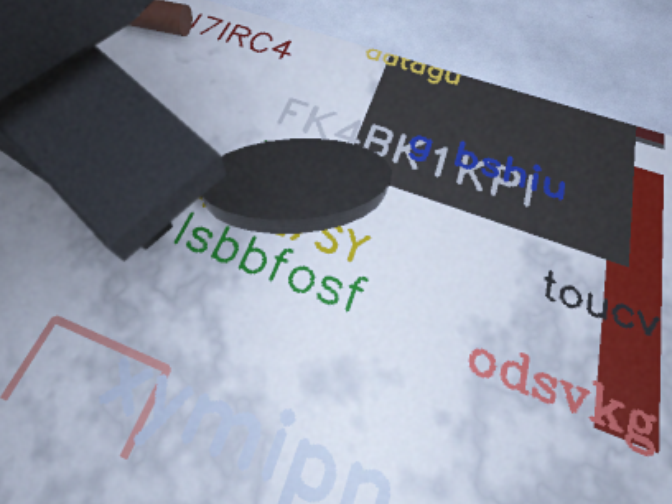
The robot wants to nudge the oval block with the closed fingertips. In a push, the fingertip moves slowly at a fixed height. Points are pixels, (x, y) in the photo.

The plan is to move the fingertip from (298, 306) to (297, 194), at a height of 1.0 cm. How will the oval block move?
It slides along with almost no turn.
